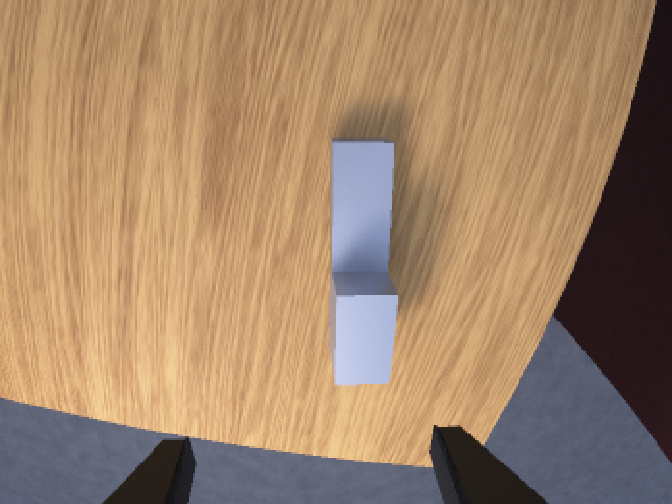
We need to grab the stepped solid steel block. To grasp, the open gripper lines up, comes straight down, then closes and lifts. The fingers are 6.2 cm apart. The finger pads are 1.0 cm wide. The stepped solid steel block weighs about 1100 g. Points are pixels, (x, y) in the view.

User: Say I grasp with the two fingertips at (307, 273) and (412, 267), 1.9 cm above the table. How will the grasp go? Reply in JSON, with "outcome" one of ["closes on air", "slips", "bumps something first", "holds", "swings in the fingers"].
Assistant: {"outcome": "holds"}
